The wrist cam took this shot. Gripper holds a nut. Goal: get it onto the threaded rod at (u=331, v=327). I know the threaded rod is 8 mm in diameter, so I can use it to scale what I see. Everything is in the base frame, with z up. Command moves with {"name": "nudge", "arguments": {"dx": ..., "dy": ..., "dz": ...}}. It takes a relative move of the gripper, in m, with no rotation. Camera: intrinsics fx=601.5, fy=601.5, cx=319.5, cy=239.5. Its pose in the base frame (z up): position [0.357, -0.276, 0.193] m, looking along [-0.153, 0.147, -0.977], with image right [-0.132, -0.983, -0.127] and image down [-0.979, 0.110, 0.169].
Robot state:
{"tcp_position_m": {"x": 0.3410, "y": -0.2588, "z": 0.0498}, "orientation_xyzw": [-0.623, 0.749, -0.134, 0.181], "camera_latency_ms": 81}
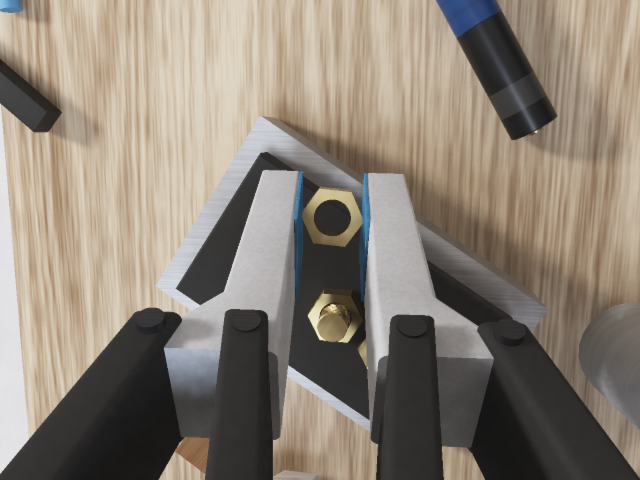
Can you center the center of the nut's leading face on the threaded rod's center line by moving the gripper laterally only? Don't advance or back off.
{"name": "nudge", "arguments": {"dx": -0.0286, "dy": 0.0039, "dz": 0.0000}}
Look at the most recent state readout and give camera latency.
81 ms
